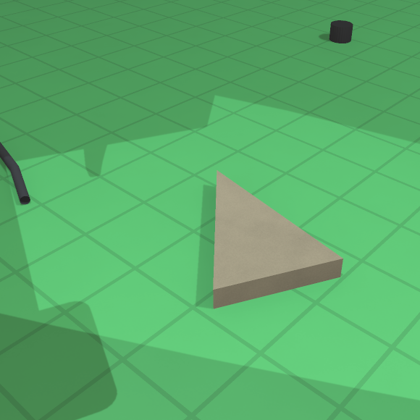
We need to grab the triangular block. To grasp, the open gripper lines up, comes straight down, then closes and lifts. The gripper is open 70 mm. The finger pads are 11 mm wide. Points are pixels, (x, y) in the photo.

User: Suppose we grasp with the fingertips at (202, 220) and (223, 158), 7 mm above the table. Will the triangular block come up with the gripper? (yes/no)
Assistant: no
